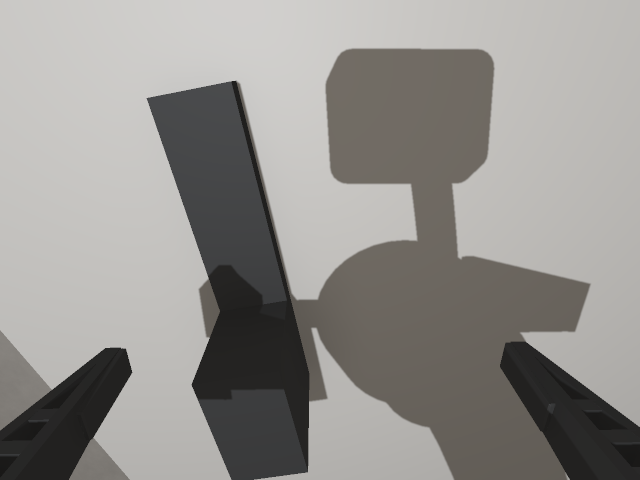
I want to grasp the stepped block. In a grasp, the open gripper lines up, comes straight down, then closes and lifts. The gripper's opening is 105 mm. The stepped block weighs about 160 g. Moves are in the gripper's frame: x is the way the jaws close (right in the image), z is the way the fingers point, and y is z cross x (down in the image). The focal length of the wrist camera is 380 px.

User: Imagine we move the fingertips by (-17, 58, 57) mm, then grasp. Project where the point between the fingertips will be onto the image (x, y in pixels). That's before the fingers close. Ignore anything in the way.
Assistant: (281, 371)

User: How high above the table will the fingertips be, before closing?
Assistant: 38 mm

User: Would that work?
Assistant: Yes
